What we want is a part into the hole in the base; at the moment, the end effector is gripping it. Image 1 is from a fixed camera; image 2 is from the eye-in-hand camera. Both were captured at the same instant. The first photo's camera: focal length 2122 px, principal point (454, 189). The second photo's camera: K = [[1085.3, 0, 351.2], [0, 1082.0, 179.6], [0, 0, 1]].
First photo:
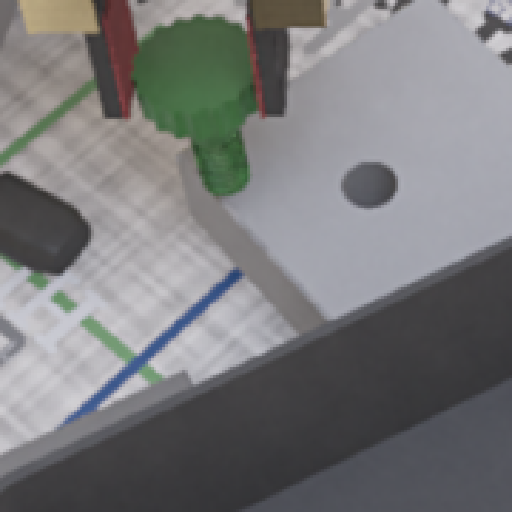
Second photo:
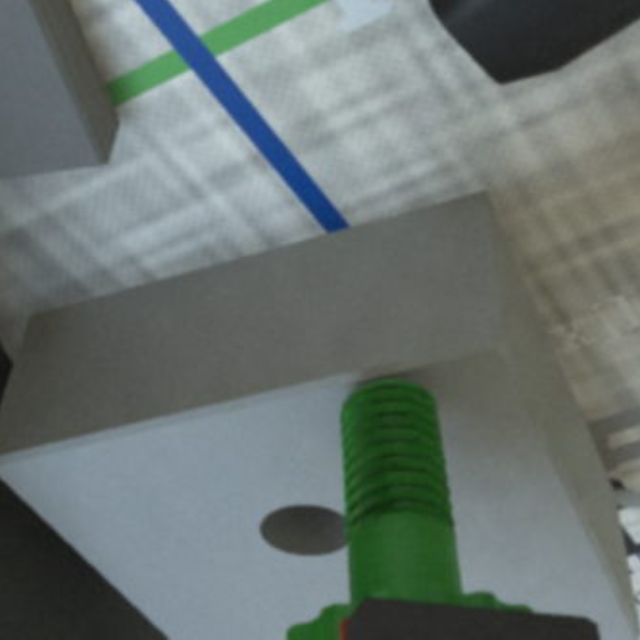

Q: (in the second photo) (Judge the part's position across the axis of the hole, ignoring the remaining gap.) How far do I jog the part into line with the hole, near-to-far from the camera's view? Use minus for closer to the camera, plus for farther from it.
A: +31.6 mm

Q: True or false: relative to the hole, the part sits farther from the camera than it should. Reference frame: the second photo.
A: False

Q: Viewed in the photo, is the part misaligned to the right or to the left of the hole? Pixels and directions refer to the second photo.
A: Right

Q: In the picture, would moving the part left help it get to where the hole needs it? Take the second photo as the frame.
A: Yes

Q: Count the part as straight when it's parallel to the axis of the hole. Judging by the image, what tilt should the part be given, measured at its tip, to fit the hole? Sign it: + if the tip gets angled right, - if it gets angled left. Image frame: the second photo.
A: 4°

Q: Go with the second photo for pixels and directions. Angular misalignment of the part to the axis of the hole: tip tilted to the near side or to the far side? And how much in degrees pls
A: far side, 2 deg

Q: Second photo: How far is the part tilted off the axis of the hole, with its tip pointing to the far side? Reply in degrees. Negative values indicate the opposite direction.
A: 2
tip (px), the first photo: (226, 178)
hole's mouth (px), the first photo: (370, 184)
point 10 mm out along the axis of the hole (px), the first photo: (367, 159)
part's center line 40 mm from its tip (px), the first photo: (196, 64)
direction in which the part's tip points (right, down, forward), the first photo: [0.08, 0.61, 0.79]
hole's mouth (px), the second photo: (307, 531)
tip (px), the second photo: (388, 409)
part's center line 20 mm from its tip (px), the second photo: (402, 559)
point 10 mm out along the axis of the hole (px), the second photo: (303, 598)
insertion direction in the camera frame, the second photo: [0.02, -0.65, 0.76]
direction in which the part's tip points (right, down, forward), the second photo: [-0.05, -0.63, 0.77]
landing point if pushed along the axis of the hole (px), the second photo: (388, 392)
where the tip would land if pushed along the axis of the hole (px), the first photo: (228, 184)
